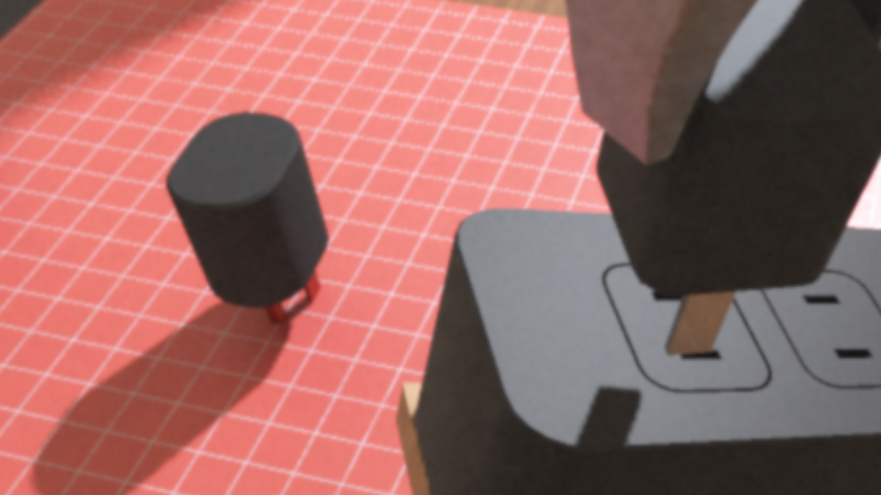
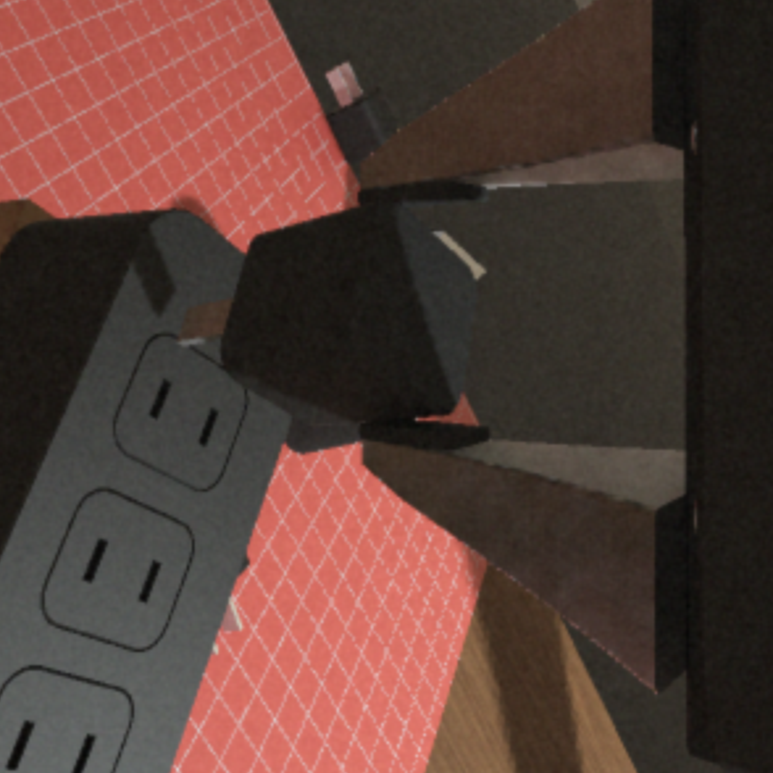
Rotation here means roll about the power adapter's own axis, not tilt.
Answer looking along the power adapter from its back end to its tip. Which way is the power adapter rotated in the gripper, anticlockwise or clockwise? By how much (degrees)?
29° clockwise
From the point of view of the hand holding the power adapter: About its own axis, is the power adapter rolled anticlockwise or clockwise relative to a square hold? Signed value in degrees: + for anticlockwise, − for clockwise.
-29
